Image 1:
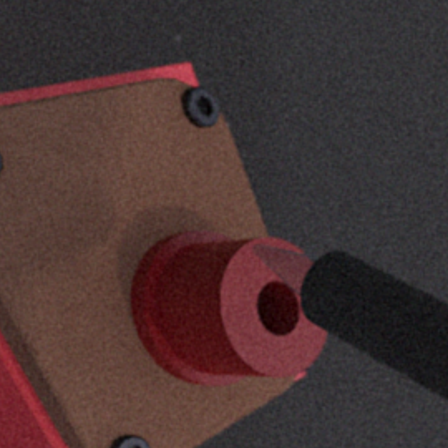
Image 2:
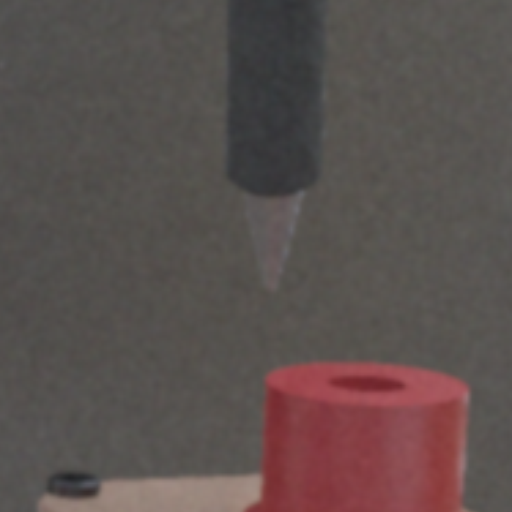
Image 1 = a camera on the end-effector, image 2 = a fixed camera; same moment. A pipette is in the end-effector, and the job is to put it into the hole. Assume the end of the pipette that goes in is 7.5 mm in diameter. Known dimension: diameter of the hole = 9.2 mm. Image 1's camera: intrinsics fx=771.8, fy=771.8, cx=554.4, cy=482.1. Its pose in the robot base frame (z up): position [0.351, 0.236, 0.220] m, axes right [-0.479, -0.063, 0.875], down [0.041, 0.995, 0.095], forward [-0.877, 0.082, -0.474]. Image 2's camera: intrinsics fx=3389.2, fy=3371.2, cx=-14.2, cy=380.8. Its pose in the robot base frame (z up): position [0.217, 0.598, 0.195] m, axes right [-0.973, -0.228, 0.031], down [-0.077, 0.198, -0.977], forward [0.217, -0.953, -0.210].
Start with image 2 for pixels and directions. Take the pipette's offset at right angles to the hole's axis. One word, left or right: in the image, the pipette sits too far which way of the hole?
left

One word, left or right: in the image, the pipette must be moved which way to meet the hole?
right

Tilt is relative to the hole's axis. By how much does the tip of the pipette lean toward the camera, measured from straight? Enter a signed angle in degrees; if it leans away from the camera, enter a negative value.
-23°

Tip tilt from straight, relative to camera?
23° away from the camera.

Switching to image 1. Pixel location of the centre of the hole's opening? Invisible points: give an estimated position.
(278, 308)

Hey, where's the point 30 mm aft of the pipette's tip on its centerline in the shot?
(403, 327)

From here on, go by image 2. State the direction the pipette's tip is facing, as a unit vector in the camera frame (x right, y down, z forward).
[0.03, 0.82, 0.57]

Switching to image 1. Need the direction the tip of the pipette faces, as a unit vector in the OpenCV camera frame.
[-0.80, -0.47, 0.38]

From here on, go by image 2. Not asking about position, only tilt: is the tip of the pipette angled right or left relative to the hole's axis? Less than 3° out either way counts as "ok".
ok

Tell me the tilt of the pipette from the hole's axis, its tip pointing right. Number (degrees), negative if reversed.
+1

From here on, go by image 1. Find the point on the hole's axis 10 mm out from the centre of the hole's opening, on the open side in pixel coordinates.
(322, 307)

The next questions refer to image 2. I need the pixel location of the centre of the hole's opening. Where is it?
(367, 383)

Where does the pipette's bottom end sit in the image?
(270, 288)

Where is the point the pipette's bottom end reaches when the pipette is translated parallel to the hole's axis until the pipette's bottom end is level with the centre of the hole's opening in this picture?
(266, 364)

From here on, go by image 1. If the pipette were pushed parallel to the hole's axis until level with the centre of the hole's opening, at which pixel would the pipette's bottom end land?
(215, 251)

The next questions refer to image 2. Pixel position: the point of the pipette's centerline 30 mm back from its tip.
(276, 62)

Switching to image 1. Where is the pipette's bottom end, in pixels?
(256, 248)

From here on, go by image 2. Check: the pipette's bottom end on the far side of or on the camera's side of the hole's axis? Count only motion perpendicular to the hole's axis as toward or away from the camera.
Far side
